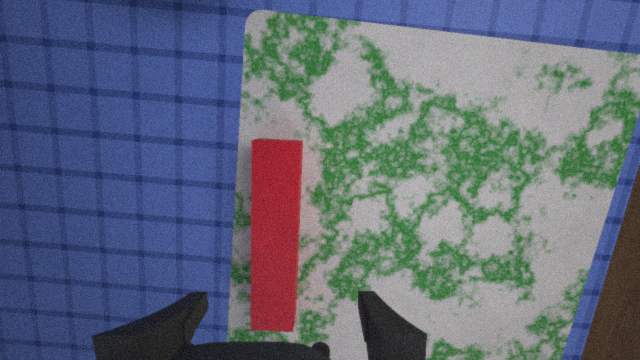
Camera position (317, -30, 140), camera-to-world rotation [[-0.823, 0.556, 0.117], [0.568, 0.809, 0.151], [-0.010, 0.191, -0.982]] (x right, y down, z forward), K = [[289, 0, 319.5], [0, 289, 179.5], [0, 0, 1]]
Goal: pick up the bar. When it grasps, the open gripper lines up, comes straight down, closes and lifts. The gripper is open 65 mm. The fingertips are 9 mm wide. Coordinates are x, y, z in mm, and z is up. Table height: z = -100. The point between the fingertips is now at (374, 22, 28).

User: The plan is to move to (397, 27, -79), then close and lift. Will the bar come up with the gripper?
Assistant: Yes
